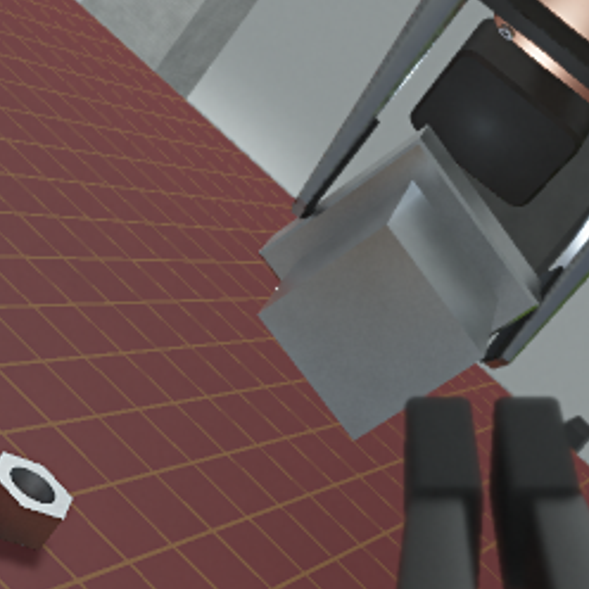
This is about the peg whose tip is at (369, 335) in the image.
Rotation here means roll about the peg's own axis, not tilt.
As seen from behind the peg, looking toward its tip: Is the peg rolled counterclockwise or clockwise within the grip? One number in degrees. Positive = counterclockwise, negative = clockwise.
+16

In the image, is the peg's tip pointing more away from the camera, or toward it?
Toward

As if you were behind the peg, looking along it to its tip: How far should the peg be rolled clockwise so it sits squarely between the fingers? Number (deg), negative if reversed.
+16
